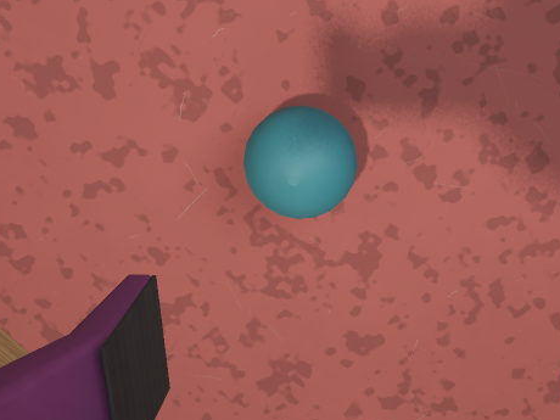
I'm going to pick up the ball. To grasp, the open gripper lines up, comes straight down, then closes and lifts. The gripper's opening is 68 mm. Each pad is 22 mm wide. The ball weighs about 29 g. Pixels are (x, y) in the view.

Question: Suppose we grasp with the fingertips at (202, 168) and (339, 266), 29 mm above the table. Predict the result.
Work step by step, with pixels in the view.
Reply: Way in: clear.
The fingers overlap it by 12 mm from their tips.
They meet a corner or a slope.
That's too steep for friction to hold.
Answer: It slips out as the fingers close.
